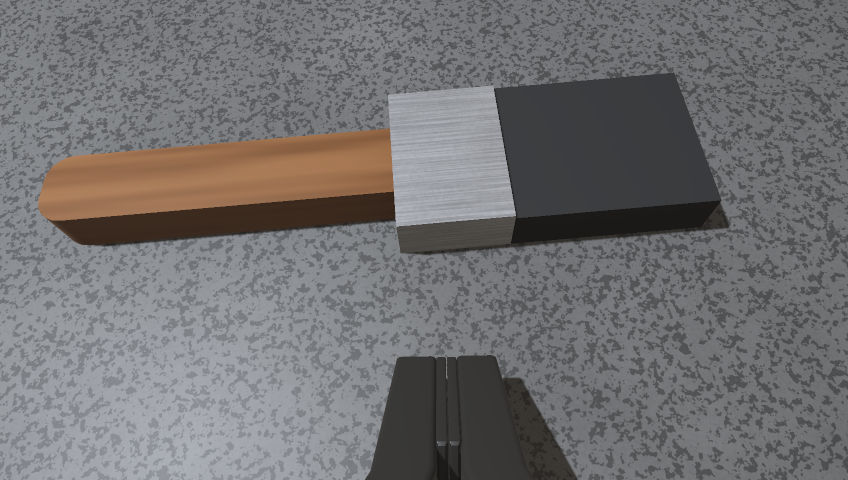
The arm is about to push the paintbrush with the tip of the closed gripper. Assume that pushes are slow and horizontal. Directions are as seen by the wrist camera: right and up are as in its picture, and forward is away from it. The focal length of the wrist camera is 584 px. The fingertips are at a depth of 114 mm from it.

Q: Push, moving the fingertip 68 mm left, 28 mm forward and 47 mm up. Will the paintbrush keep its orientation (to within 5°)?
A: No

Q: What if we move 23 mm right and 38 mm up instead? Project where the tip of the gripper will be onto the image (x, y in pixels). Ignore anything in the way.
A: [565, 186]
